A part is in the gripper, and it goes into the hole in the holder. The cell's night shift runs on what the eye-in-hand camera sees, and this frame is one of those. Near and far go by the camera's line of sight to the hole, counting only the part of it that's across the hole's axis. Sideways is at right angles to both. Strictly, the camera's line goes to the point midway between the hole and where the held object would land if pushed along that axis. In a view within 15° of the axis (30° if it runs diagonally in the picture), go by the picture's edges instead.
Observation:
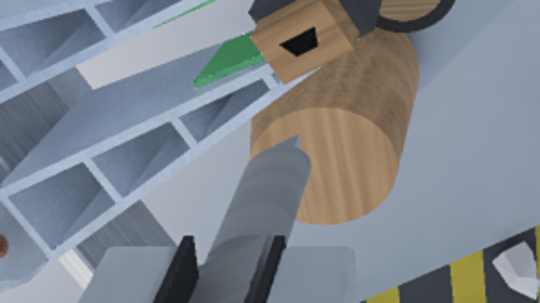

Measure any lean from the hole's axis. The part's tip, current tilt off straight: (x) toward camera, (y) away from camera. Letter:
y
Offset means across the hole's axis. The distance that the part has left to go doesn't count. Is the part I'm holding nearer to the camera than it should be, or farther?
It's farther than it should be.
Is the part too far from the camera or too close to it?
Too far from the camera, by 2.5 mm.
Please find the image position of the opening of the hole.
(302, 43)
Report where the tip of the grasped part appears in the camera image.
(284, 151)
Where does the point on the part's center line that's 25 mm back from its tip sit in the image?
(237, 277)
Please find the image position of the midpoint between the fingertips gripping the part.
(240, 288)
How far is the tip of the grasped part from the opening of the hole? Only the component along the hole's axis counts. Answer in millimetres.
23.2 mm
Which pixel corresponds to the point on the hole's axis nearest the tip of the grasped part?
(267, 127)
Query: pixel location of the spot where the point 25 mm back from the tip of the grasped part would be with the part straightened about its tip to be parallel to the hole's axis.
(236, 282)
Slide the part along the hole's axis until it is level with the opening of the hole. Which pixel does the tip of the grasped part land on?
(316, 64)
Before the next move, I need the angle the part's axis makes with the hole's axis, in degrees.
1.7 degrees
